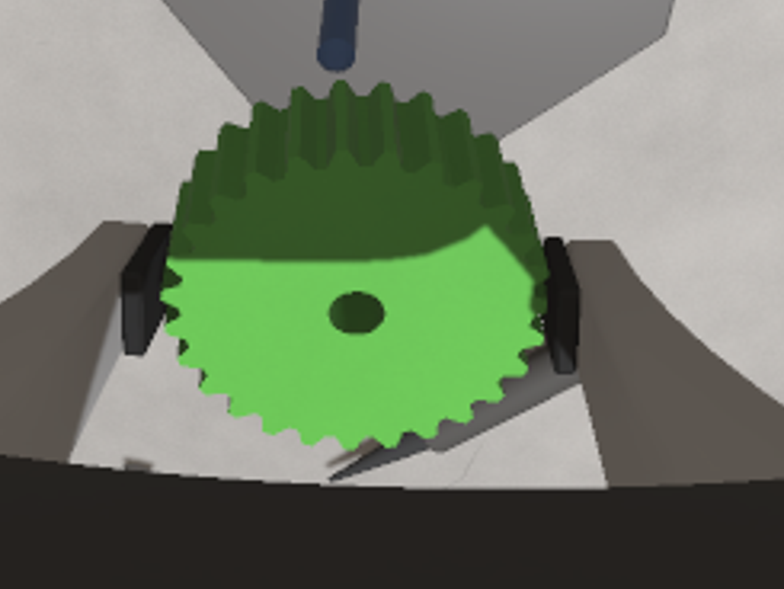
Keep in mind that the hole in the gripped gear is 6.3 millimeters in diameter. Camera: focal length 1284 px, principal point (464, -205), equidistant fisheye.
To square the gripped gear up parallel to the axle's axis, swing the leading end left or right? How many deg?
right, 3°
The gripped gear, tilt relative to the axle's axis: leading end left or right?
left
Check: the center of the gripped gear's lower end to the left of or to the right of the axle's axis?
right
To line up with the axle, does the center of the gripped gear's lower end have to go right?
no
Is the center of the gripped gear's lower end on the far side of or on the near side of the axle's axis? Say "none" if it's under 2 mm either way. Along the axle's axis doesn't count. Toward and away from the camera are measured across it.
none
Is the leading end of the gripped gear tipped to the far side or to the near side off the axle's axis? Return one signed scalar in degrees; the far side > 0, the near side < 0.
0
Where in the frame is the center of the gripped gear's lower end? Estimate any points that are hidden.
(353, 236)
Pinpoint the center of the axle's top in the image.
(335, 59)
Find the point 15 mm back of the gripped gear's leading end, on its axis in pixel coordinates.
(356, 312)
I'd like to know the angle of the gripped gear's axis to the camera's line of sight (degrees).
35°
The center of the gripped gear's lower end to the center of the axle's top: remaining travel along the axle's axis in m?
0.0470 m
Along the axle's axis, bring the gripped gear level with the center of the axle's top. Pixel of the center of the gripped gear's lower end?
(363, 58)
